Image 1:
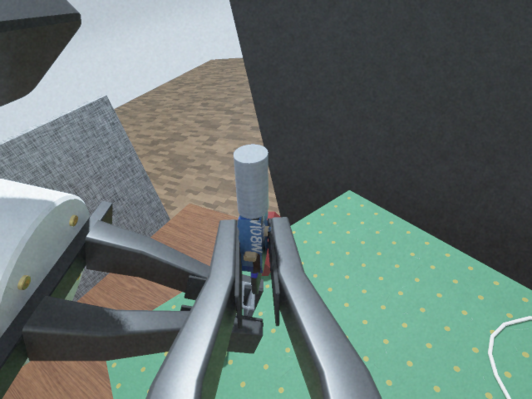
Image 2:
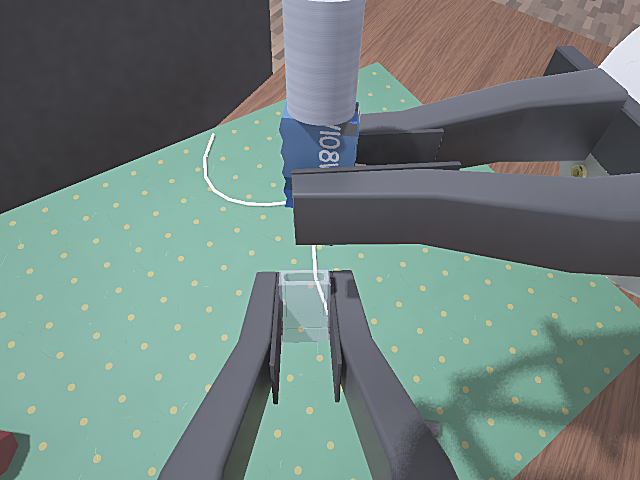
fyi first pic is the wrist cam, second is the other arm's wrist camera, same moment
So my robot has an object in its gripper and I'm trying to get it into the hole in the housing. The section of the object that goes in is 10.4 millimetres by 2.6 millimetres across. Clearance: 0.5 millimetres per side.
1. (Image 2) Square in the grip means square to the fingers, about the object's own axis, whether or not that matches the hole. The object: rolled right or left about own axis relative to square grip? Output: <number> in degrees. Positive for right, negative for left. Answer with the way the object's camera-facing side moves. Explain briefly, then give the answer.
Across its leading end, its midline runs from (301, 239) to (334, 242)
Square in the fingers, that would run from (301, 242) to (333, 240)
So it's rolled about 12° left
=> -12

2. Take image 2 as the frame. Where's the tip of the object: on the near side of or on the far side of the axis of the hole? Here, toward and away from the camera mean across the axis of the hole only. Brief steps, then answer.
Image 2: leading end at (317, 241), hole at (304, 276)
Image 1: leading end at (256, 285), hole at (247, 294)
Let g be the gap along the axis, d the offset away from image 2's camera, and s the offset to the right in image 2
s ≈ 3.7 mm
In image 2 it looks 9.3 mm out along the axis: 0.78 g + 0.63 d - 0.01 s = 9.3
In image 1 it looks 2.1 mm across the axis (right is positive): 0.97 d + 0.23 s = 2.1
Solving: g = 10.9 mm, d = 1.3 mm
=> far side

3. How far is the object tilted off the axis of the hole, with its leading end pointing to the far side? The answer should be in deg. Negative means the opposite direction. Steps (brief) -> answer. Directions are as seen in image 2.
If it were straight, the object would be seen about 56° from end-on
It's seen about 39° from end-on
Its back end leans 56 - 39 = 17° to the near side, so its leading end points to the far side
=> 17
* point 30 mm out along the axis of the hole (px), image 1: (266, 246)
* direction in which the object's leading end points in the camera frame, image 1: [0.02, 0.82, 0.57]
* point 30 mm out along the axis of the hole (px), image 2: (303, 179)
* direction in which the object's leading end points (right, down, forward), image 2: [-0.02, 0.64, 0.77]
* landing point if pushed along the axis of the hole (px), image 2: (317, 273)
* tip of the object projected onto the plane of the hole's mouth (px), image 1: (250, 302)

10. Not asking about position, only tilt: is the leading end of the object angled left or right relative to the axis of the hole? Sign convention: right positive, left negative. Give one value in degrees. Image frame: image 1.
16
